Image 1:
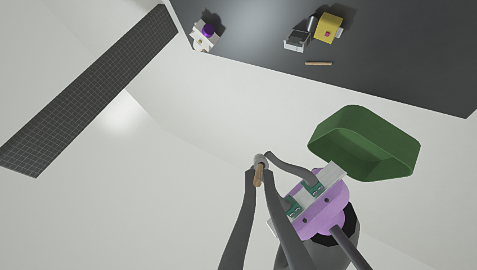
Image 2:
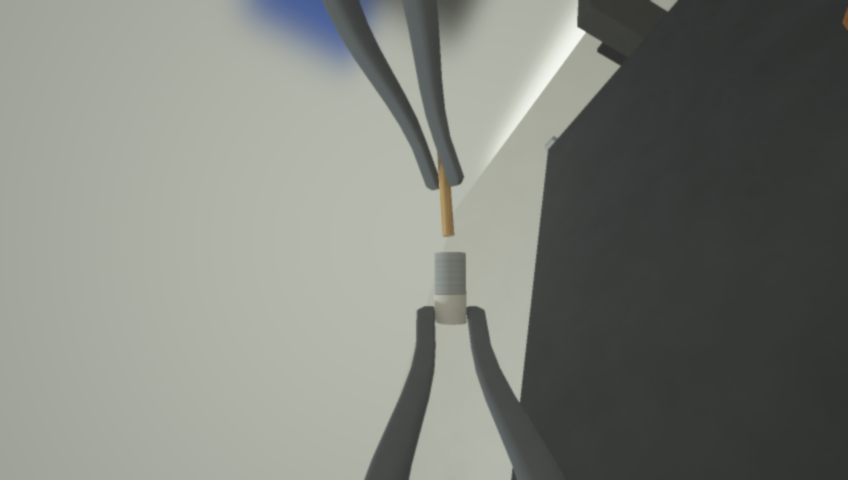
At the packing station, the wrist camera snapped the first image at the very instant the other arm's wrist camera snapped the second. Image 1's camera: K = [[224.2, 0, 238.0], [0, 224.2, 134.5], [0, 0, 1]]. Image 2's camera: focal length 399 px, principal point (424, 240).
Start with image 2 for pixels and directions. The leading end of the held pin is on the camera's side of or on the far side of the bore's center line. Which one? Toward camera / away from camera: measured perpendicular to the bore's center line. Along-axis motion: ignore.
far side

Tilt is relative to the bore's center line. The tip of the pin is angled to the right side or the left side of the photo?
It is angled to the right side.

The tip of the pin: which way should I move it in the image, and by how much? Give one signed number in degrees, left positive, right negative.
3°
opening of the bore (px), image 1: (261, 165)
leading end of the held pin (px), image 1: (259, 166)
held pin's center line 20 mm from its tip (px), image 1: (259, 172)
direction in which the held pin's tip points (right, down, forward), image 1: [0.13, -0.06, 0.99]
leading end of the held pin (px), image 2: (448, 235)
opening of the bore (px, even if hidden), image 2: (450, 253)
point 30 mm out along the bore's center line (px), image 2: (449, 175)
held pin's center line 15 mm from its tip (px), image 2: (445, 197)
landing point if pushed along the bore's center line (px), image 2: (448, 253)
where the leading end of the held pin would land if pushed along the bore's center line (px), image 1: (259, 164)
